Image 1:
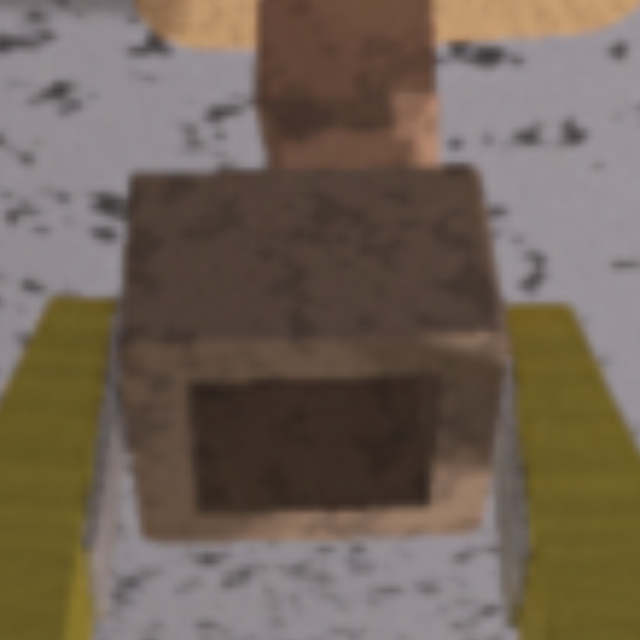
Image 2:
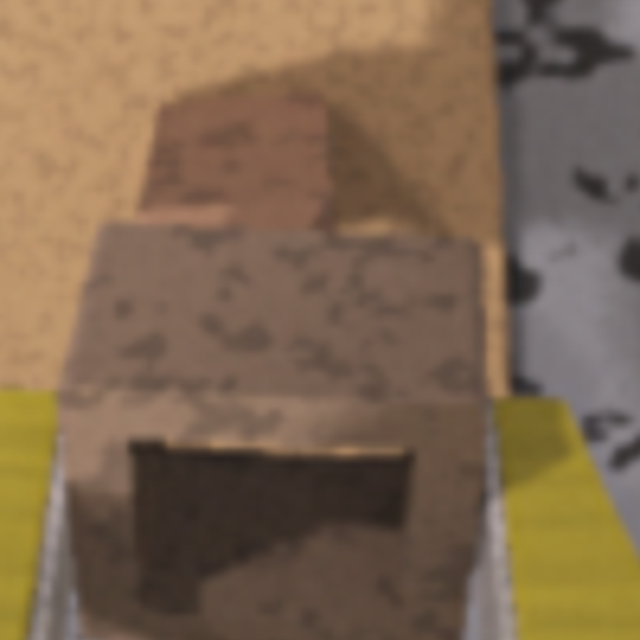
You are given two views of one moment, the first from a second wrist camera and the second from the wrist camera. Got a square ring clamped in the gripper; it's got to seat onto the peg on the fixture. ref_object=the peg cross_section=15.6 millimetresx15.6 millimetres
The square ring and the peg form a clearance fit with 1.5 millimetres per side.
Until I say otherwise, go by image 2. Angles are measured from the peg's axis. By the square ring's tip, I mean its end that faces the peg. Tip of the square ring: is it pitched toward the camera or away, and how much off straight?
Toward, 14°
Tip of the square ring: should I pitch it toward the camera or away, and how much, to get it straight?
Away, 14°
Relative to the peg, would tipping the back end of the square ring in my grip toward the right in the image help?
Yes
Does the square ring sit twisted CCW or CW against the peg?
It sits twisted 5° CW.
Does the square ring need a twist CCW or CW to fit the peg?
It needs a 5° twist CCW.
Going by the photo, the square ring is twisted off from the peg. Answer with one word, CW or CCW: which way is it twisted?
CW
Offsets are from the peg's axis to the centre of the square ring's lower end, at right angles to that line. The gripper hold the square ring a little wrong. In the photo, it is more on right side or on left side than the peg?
Right side
